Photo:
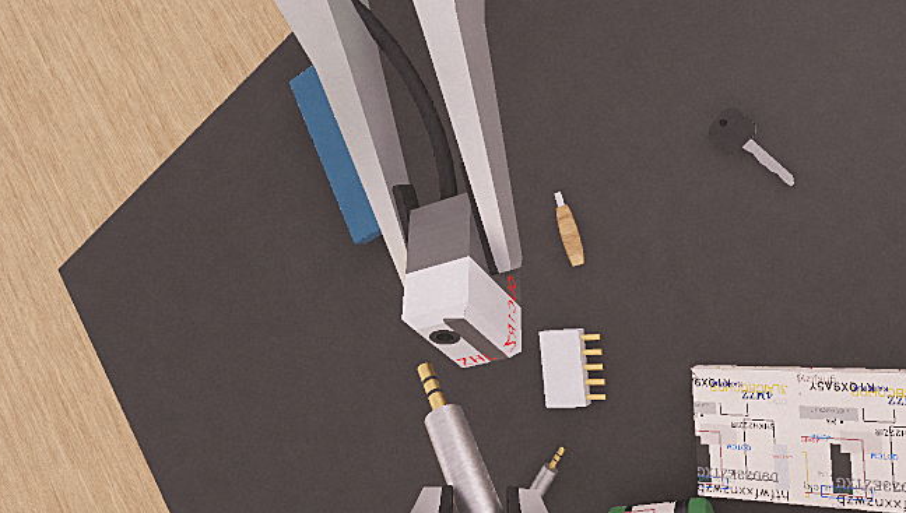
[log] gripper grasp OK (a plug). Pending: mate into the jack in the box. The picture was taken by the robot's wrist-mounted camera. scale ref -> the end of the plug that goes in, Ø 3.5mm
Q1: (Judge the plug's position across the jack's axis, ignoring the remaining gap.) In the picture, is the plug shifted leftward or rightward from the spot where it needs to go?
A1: It's shifted leftward.
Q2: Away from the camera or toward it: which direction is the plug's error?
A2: Away from the camera.
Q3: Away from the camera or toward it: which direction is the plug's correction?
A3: Toward the camera.
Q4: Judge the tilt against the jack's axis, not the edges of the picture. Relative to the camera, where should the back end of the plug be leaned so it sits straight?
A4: Away from the camera
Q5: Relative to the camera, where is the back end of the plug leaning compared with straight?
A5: Toward the camera
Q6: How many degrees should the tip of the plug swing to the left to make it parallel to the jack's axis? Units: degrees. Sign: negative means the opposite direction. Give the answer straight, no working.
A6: -20.8
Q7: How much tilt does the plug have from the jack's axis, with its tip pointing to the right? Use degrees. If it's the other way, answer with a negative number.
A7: -20.8
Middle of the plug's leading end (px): (424, 365)
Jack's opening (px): (444, 337)
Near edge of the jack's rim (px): (445, 333)
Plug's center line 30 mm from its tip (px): (468, 480)
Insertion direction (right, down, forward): [0.03, -0.81, 0.58]
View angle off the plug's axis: 57.8 degrees
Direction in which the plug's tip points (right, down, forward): [-0.34, -0.68, 0.65]
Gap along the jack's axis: 5.3 mm
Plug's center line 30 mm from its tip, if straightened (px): (416, 495)
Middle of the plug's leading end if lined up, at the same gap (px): (443, 358)
